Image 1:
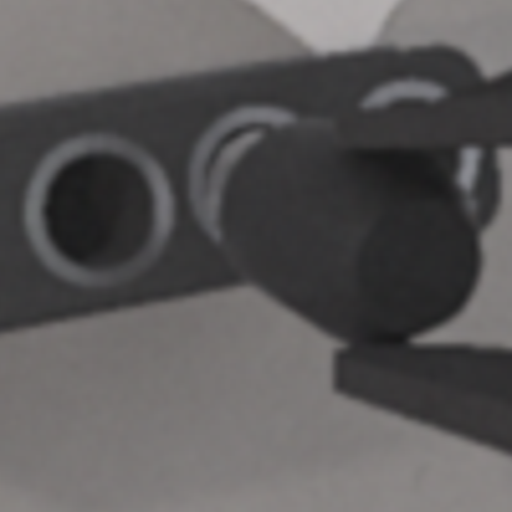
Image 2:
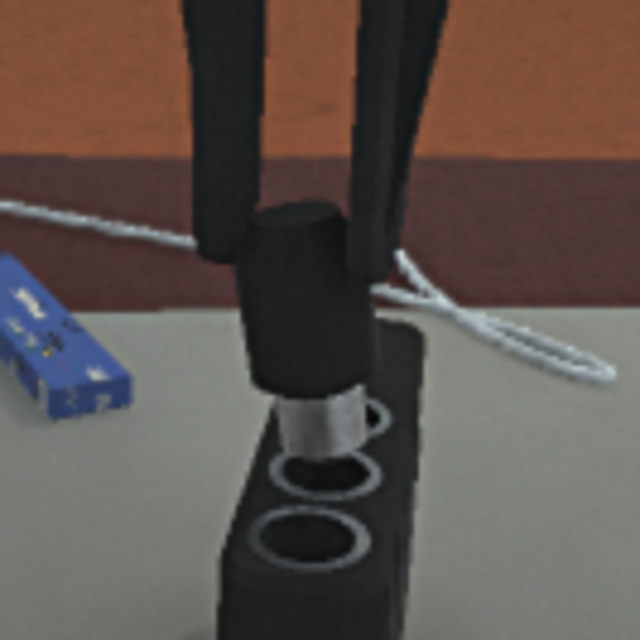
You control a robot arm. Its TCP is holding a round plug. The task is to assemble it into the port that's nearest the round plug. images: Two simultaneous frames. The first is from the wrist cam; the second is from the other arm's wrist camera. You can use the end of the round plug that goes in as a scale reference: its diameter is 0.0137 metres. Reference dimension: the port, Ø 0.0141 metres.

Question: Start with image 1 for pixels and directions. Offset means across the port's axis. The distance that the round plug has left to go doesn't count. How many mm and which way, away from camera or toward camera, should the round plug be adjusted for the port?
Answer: 1.7 mm away from the camera.
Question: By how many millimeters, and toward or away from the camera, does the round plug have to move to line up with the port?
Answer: 1.7 mm away from the camera.
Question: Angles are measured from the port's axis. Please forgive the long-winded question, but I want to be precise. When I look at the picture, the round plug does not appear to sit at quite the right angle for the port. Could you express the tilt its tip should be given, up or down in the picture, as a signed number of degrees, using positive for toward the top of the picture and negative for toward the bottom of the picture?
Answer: -10°
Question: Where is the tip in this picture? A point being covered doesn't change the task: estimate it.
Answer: (254, 184)
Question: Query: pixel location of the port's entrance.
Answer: (259, 181)
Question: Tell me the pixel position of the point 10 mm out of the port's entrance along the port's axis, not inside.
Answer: (295, 183)
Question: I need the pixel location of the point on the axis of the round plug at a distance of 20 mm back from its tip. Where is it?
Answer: (329, 222)
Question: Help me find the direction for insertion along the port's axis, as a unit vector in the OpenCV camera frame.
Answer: [-0.23, 0.00, 0.97]
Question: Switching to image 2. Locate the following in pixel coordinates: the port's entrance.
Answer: (324, 471)
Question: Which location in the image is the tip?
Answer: (326, 451)
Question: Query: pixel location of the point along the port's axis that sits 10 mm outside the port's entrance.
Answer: (327, 415)
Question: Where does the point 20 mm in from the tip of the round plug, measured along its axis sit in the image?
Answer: (310, 334)
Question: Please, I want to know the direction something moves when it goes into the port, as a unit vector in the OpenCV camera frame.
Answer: [-0.01, 0.90, 0.43]
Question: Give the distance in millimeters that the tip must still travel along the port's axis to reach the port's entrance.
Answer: 2.7 mm
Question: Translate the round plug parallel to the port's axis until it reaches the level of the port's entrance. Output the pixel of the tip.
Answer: (325, 466)
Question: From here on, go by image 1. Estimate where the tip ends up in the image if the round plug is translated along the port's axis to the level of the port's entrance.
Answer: (245, 184)
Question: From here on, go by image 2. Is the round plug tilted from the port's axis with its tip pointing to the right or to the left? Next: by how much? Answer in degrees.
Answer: Right, 10°
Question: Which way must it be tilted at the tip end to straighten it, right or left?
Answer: left
